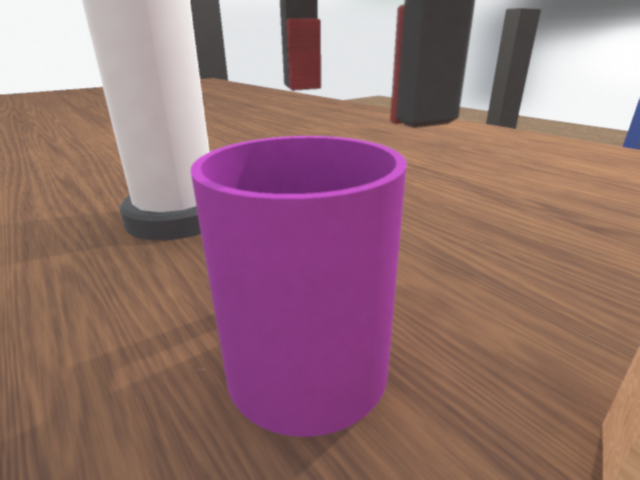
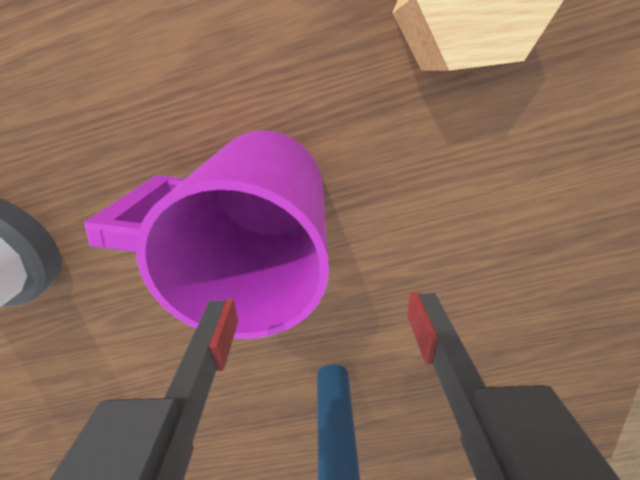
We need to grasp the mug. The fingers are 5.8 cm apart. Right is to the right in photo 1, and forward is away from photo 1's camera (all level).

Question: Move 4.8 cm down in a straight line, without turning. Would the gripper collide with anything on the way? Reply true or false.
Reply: false
